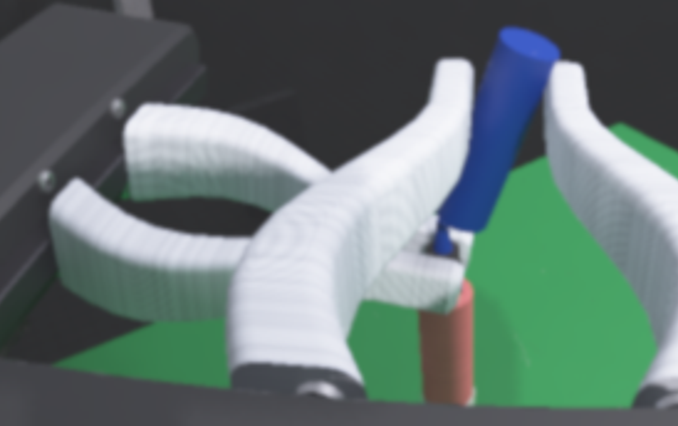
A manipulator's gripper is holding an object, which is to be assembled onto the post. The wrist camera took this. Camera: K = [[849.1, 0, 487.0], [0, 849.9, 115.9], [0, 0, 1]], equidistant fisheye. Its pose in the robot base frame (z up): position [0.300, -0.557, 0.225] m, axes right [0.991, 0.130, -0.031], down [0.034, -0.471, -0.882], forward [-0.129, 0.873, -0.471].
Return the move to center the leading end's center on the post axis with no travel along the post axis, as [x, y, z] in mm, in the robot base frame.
[-5.0, 5.8, 0.2]

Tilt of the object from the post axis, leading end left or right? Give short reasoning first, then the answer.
Leading end at (460, 216)
30 mm back along its center line: (511, 91)
If it were straight, that would be at (459, 83)
The difference has a component of 51.8 px right
At about 5.4 px/mm, that's 51.8 / 5.4 = 9.6 mm
Its back end leans asin(9.6 / 30) = 19° that way, so its leading end points left
=> Left

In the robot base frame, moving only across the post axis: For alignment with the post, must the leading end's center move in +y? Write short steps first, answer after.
Move right ≈ -3.9 mm, along [0.98, 0.18, -0.04]
Move away from the camera ≈ 6.6 mm, along [-0.18, 0.98, 0.01]
y: -3.9 × 0.18 + 6.6 × 0.98 = 5.8 mm
=> Yes

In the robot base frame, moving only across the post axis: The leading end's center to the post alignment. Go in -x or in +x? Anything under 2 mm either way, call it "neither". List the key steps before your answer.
Move right ≈ -3.9 mm, along [0.98, 0.18, -0.04]
Move away from the camera ≈ 6.6 mm, along [-0.18, 0.98, 0.01]
x: -3.9 × 0.98 + 6.6 × -0.18 = -5.0 mm
=> -x

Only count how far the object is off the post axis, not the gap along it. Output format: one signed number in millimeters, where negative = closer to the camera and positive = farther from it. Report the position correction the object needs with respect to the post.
6.6

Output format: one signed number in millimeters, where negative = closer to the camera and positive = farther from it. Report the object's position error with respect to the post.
-6.6

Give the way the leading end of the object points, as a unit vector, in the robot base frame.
[-0.35, -0.03, -0.93]

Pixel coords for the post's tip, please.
(442, 219)

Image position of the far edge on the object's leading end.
(460, 200)

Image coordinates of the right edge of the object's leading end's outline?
(487, 223)

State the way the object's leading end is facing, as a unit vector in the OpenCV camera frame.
[-0.33, 0.83, 0.46]

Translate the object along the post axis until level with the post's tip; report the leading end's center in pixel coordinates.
(461, 237)

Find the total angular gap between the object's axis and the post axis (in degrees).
19°
